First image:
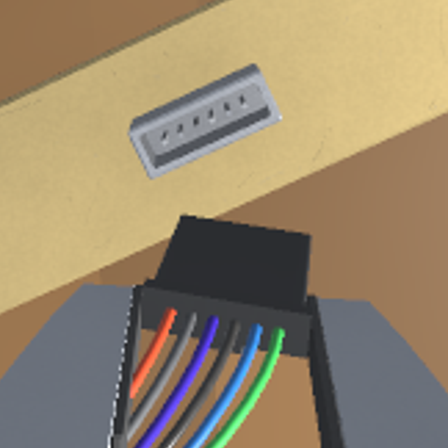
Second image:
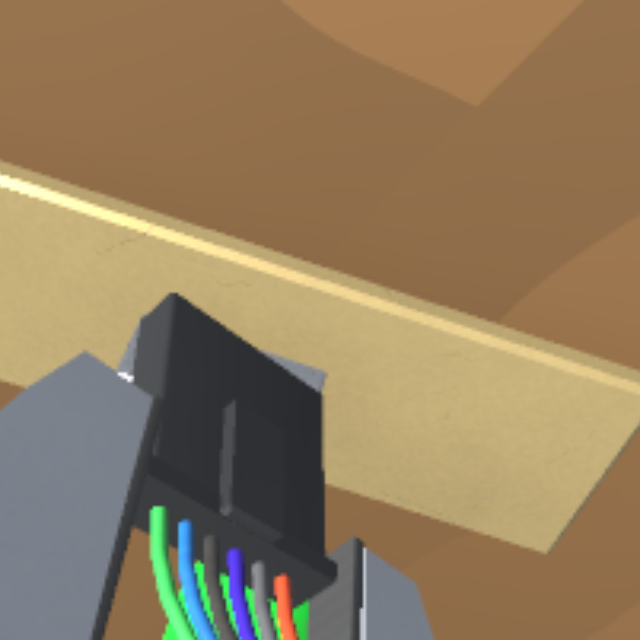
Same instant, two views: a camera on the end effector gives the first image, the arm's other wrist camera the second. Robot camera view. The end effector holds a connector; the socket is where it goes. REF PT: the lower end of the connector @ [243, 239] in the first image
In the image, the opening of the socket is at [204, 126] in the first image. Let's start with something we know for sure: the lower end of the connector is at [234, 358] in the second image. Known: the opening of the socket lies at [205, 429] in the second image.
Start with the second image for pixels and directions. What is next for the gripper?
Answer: Swing the connector's rear end 12 deg left and 5 deg away from the camera, pivoting on its leading end. Twist it 31 deg counterclockwise, as seen from its rear end. Move the connector 15.8 mm away from the camera. Then slide it straight in.

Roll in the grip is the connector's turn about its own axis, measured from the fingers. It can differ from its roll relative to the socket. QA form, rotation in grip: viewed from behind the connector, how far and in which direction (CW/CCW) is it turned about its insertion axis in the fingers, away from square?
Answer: 2° CW

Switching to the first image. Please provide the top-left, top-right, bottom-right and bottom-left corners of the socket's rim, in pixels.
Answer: [138, 136], [255, 81], [271, 115], [154, 169]

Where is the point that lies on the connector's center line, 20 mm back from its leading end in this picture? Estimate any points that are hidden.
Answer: [225, 314]

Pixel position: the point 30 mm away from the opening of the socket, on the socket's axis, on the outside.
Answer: [208, 175]

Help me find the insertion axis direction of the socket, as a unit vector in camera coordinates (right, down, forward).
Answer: [0.06, -0.07, 1.00]

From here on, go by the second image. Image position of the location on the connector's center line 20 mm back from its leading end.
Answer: [224, 530]

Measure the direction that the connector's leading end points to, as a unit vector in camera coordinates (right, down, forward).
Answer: [-0.01, -0.76, 0.65]

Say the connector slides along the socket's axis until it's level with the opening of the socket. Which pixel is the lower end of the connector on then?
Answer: [246, 326]

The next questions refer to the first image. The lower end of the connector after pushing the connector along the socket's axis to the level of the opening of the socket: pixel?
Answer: [242, 230]

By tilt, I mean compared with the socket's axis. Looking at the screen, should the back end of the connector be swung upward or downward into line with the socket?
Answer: upward

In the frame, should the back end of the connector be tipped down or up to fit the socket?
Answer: up

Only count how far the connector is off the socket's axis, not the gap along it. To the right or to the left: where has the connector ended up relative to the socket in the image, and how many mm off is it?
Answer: To the right, 5.4 mm

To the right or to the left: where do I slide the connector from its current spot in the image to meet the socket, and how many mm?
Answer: To the left, 5.4 mm

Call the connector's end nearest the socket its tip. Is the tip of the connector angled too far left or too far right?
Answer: Too far right
